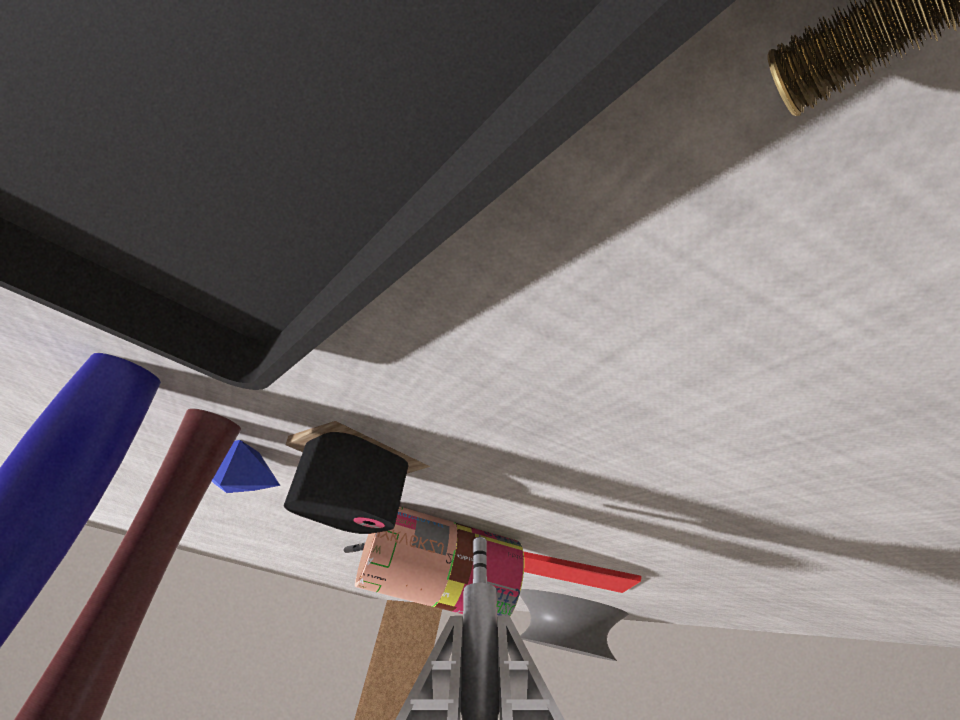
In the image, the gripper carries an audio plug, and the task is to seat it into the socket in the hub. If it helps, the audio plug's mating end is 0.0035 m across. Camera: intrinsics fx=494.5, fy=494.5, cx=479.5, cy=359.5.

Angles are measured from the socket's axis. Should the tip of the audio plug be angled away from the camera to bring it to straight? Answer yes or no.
no

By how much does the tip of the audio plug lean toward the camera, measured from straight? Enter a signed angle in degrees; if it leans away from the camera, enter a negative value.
-16°

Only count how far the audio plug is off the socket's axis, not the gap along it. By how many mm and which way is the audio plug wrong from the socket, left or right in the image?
31.1 mm right

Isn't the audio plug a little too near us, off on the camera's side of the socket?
Yes

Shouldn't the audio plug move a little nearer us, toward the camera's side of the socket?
No

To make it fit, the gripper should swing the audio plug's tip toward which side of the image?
Right

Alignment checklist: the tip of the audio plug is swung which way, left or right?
left
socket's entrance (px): [369, 522]
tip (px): [480, 539]
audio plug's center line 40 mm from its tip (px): [480, 712]
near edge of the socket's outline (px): [368, 520]
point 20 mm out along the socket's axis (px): [349, 600]

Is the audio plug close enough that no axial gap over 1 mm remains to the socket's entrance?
yes
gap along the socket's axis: 0.5 mm
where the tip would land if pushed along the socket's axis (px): [480, 537]
